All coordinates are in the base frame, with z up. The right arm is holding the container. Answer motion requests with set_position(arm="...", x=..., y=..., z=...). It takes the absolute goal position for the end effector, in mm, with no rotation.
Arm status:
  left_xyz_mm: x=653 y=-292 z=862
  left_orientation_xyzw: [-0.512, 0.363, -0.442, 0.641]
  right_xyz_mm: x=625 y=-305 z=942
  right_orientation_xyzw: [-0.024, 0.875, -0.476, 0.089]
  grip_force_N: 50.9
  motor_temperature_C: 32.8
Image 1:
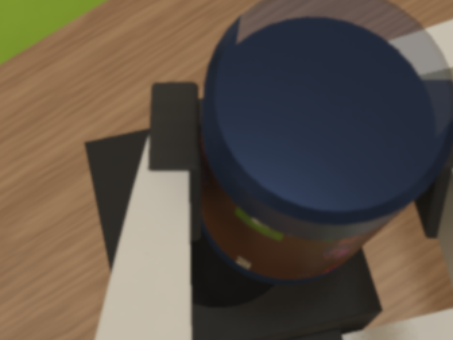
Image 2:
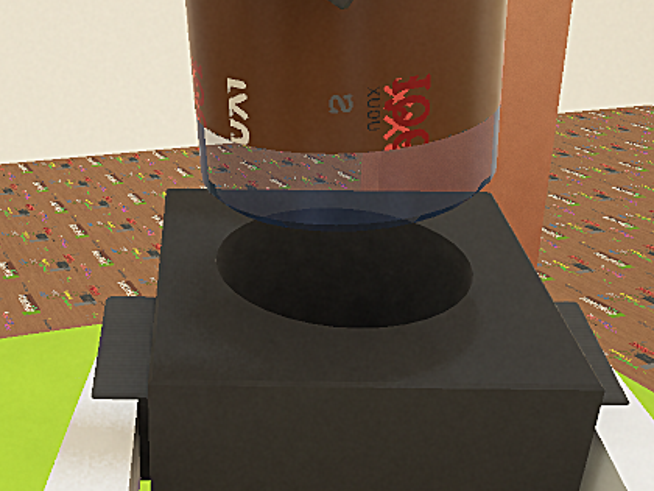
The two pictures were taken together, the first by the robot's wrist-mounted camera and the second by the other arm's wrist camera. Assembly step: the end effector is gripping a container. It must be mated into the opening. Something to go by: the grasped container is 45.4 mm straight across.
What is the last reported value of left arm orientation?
[-0.512, 0.363, -0.442, 0.641]

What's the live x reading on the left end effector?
653 mm
